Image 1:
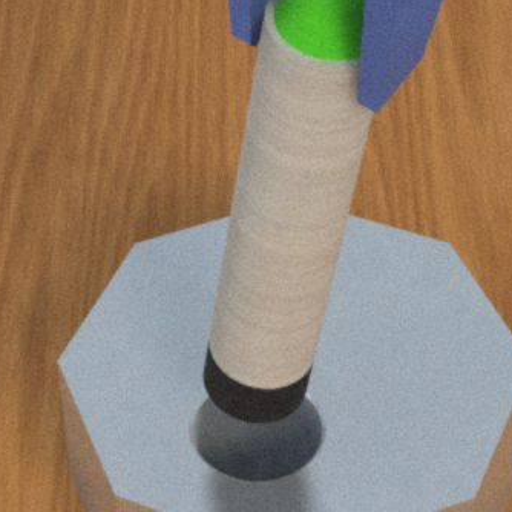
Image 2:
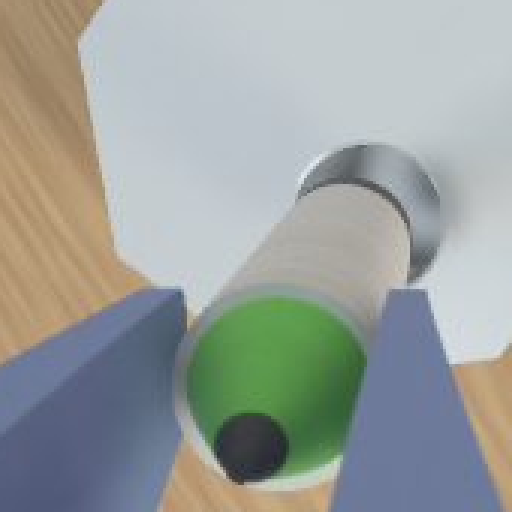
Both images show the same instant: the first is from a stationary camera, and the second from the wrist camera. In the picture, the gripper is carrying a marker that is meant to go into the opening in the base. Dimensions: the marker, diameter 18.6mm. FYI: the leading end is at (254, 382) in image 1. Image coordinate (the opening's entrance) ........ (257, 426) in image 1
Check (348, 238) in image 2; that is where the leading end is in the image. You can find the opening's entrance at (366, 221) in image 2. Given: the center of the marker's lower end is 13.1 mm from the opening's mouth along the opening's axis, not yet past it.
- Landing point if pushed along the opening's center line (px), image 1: (255, 430)
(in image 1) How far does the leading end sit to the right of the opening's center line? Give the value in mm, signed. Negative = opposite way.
-0.3
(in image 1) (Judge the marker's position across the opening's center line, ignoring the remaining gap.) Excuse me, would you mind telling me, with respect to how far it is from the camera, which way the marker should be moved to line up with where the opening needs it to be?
Farther from the camera
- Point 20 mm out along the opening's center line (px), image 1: (255, 352)
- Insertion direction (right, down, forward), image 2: [0.13, -0.14, 0.98]
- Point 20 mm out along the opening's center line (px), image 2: (336, 238)
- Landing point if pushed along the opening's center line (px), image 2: (368, 226)
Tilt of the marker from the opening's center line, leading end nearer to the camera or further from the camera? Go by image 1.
Further
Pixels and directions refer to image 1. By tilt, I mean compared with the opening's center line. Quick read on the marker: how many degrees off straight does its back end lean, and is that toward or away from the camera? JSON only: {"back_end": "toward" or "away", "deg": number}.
{"back_end": "toward", "deg": 6}
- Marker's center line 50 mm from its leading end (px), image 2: (318, 302)
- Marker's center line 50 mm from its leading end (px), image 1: (292, 198)
